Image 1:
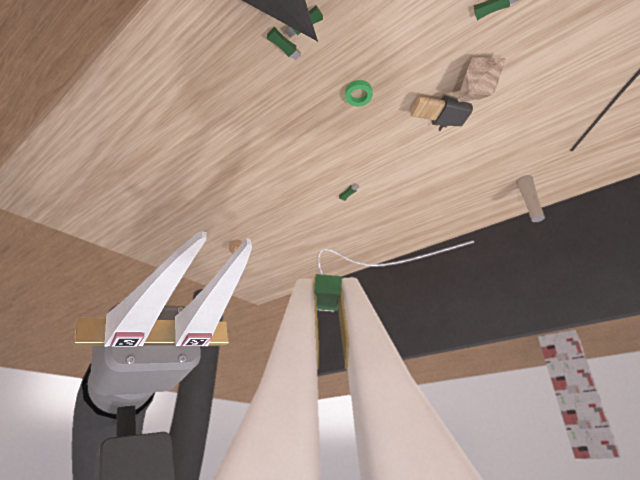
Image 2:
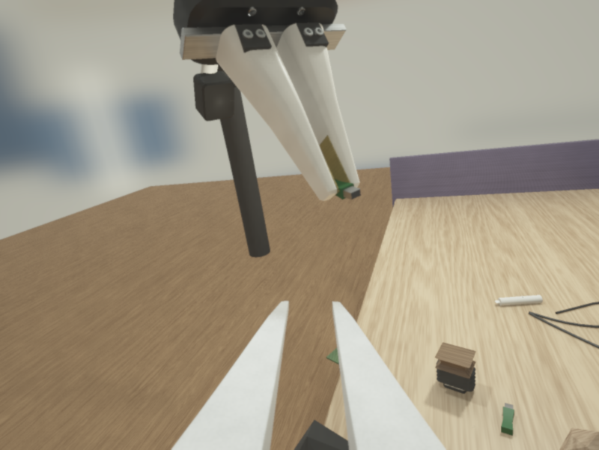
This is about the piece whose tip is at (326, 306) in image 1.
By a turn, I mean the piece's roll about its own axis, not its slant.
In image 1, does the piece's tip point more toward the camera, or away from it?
away
